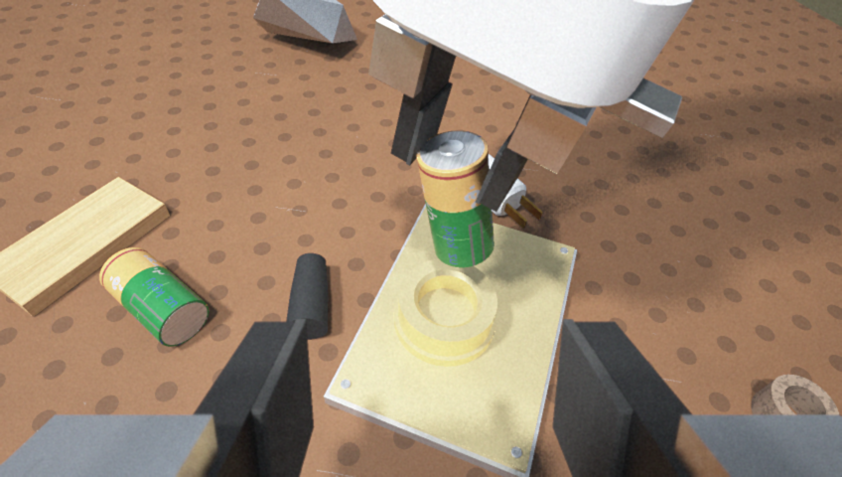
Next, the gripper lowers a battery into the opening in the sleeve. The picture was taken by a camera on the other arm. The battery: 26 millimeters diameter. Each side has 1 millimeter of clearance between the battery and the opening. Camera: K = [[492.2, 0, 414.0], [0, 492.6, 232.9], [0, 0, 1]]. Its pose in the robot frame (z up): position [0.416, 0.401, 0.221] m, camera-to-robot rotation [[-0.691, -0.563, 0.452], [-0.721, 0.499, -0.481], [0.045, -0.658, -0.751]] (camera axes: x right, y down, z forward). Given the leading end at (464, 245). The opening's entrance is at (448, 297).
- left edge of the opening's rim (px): (418, 291)
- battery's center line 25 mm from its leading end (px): (458, 201)
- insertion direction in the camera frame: [-0.05, 0.66, 0.75]
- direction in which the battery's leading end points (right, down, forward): [0.16, 0.71, 0.69]
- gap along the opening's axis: 28 mm
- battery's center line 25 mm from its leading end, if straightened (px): (471, 205)
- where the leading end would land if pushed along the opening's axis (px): (456, 284)

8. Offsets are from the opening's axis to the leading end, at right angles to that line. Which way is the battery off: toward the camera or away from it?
Away from the camera, 8 mm.

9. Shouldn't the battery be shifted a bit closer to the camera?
Yes

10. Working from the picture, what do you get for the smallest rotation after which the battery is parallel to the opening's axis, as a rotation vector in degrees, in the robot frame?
[5, -12, 0]

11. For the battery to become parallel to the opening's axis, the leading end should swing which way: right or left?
left

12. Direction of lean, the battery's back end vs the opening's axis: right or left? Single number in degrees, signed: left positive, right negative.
+12

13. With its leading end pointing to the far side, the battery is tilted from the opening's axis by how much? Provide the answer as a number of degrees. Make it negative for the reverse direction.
-2

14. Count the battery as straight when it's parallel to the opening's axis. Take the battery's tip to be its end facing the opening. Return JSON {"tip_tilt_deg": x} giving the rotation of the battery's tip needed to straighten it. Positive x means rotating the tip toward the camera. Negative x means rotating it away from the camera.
{"tip_tilt_deg": -2}

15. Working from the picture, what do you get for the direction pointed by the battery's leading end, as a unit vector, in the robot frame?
[-0.20, -0.09, -0.98]

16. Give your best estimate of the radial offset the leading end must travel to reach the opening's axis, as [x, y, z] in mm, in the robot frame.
[-2.4, 8.5, 0.0]
